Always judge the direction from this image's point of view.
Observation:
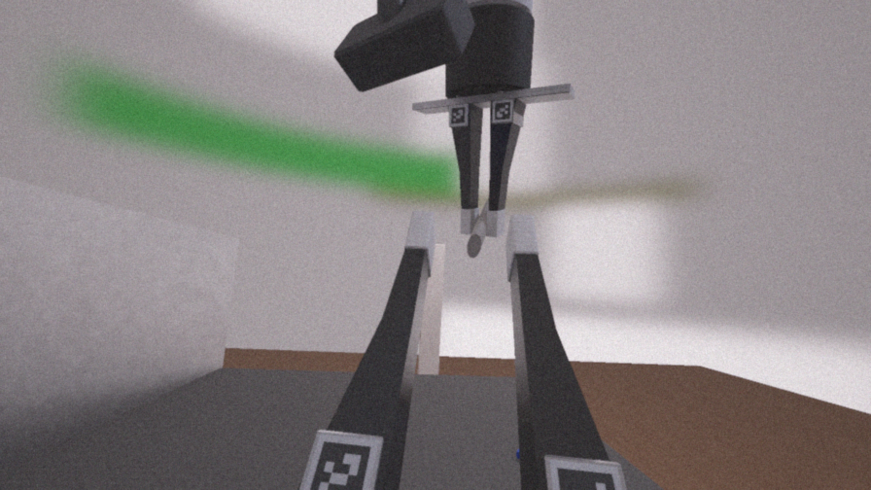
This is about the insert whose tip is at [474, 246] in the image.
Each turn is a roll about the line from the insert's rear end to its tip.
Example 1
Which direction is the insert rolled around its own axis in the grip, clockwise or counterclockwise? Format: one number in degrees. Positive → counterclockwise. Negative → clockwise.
-15
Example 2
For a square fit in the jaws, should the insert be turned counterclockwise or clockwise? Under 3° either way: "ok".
counterclockwise
